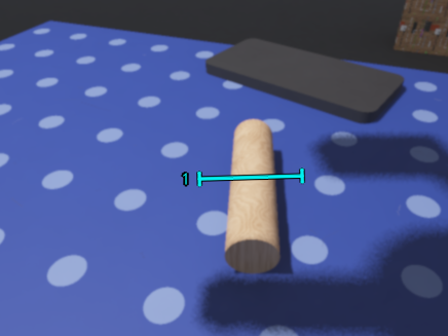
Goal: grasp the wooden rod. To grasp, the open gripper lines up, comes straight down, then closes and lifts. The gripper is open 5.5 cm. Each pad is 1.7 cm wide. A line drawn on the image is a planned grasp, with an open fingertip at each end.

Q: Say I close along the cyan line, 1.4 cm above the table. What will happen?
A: It's held firmly, and lifts cleanly.
